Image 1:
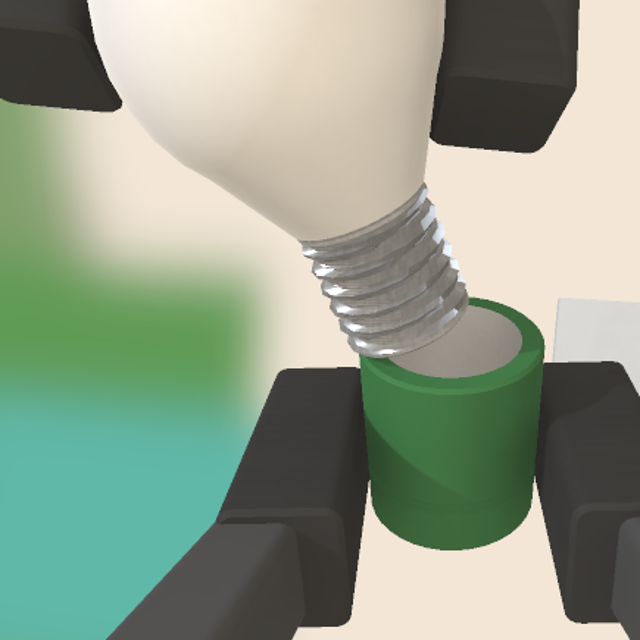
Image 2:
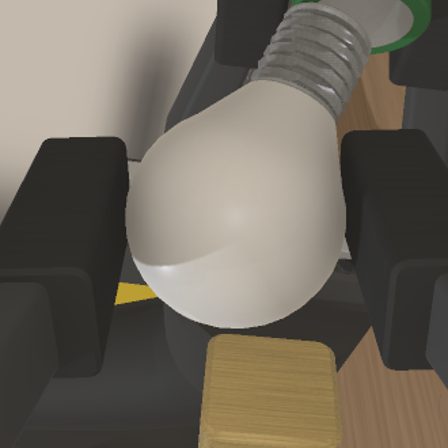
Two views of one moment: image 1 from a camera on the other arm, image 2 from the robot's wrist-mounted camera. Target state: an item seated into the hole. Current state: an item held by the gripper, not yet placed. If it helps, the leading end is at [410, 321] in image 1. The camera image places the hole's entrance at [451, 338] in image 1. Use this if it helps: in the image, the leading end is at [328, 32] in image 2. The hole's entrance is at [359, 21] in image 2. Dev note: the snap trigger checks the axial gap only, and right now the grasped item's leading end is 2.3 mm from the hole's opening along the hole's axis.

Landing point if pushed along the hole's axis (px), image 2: [329, 18]
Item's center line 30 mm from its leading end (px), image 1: [279, 31]
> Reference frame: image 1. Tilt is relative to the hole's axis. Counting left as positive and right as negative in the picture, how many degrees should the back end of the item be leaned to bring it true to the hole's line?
-20°
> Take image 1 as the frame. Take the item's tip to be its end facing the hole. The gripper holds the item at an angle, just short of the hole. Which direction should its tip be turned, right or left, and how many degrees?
Left, 20 degrees
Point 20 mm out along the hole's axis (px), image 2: [352, 148]
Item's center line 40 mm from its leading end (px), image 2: [205, 276]
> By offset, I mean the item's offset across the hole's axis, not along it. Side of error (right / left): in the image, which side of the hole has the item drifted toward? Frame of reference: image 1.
Left
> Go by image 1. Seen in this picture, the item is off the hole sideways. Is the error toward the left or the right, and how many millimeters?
Toward the left, 4.4 mm
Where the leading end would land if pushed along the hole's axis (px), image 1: [410, 339]
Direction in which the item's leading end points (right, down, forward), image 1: [0.36, 0.75, 0.56]
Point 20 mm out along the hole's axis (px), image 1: [451, 152]
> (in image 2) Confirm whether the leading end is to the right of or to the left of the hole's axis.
Left
